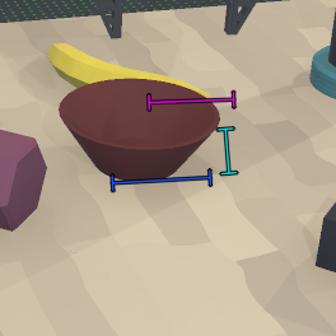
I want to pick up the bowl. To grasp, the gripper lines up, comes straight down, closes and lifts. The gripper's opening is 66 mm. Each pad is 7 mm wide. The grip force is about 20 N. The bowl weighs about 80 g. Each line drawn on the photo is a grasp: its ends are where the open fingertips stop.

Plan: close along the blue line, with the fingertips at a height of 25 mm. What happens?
The fingers miss it, and close on air.
